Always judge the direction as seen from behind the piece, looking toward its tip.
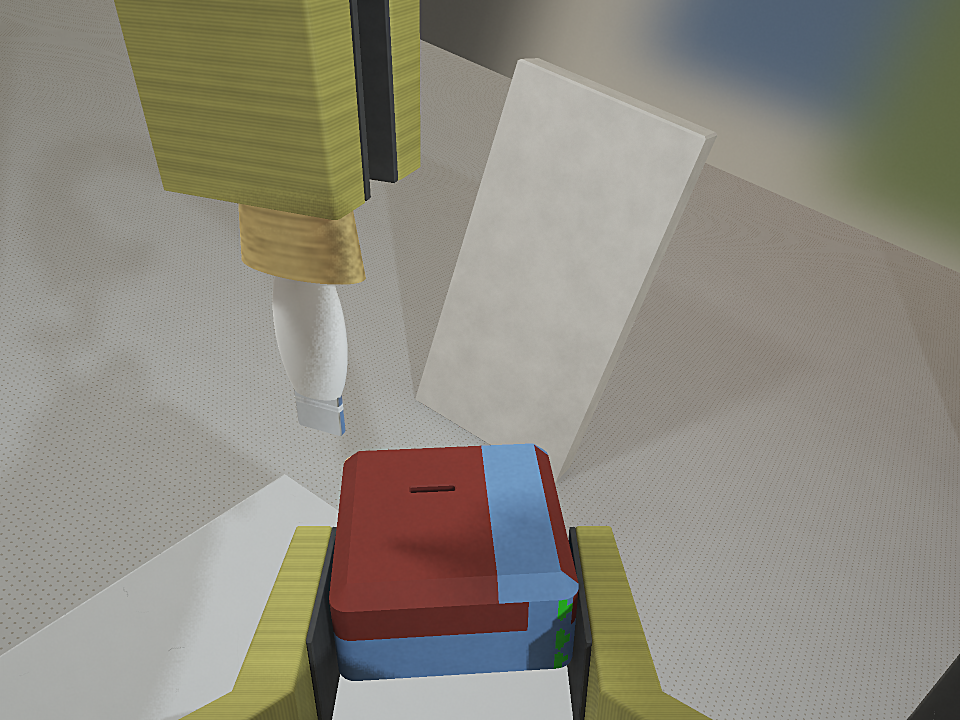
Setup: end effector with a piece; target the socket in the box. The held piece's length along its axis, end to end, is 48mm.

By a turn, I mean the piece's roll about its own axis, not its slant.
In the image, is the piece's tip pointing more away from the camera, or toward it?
away
